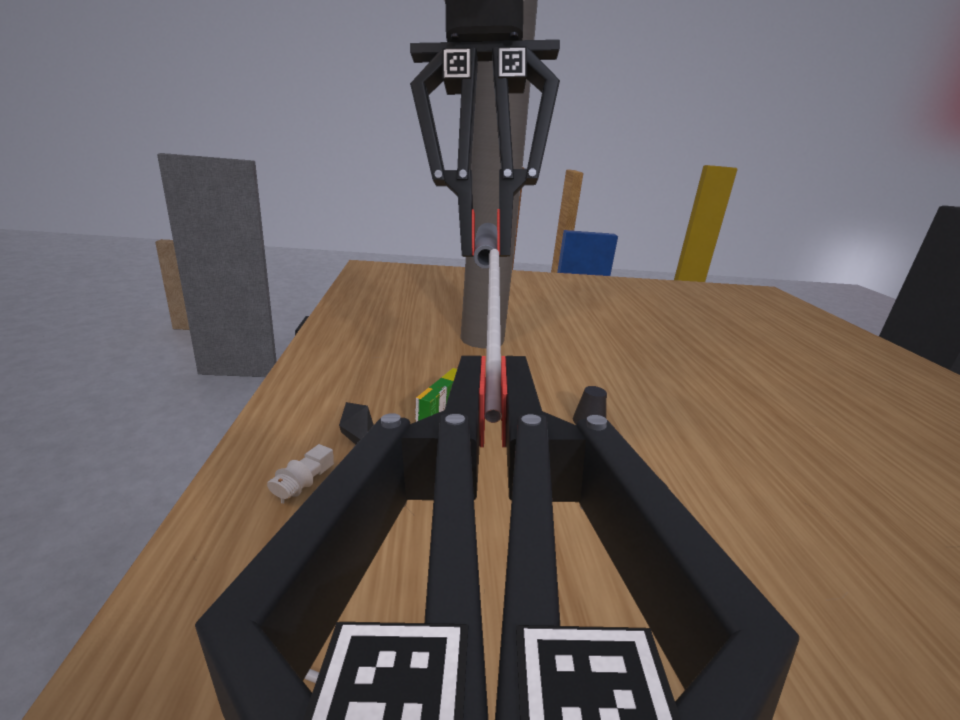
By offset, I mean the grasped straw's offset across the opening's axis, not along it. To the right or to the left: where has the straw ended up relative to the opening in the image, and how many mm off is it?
To the right, 5 mm
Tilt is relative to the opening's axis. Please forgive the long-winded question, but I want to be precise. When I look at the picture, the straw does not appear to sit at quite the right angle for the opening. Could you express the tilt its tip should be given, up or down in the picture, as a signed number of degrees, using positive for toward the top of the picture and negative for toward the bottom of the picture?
-9°
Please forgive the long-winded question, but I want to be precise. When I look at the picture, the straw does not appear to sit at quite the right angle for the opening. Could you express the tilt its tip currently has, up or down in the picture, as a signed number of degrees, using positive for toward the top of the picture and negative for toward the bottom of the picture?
+9°
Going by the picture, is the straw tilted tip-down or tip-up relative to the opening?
tip-up
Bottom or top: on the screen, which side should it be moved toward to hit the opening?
bottom
